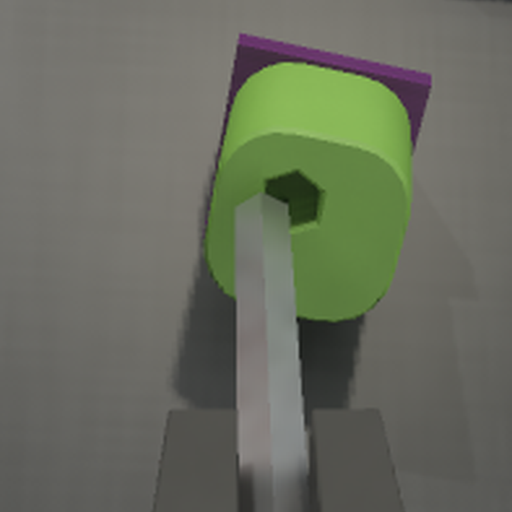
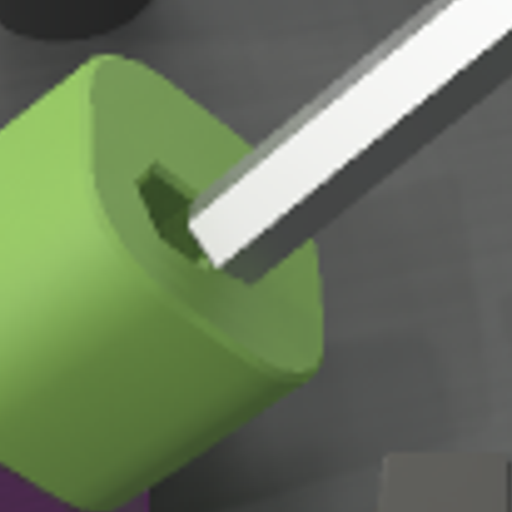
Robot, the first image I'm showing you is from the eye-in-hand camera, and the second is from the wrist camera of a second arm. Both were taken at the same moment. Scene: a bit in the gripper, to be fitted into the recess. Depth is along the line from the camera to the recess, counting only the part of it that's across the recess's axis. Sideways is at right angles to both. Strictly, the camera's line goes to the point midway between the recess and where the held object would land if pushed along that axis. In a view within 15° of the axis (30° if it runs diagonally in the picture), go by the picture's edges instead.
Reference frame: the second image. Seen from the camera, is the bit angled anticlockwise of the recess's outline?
Yes
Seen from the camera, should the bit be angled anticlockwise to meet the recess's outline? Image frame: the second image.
No
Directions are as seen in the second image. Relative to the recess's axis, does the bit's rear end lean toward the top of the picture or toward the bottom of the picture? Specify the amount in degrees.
3° up
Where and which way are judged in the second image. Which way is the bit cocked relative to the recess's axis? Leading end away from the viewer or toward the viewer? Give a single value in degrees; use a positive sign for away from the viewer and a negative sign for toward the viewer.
-4
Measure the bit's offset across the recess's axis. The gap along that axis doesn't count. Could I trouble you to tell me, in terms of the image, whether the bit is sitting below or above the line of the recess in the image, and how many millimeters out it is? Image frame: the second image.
Below, 3.6 mm
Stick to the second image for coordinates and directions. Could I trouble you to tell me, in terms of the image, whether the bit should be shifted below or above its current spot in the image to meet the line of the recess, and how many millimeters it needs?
Above, 3.6 mm
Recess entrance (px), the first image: (291, 203)
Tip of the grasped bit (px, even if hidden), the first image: (262, 218)
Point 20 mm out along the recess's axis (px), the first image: (281, 277)
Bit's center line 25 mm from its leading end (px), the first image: (266, 319)
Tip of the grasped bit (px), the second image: (218, 246)
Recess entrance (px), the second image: (180, 215)
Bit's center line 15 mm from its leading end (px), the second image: (361, 129)
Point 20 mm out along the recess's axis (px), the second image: (373, 74)
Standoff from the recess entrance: 1.9 mm
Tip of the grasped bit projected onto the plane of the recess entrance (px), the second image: (200, 259)
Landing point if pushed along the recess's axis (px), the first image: (263, 211)
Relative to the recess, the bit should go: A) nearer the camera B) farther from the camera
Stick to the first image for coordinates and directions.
A
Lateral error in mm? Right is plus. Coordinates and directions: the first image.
-3.4 mm
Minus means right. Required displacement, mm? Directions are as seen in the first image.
-3.4 mm
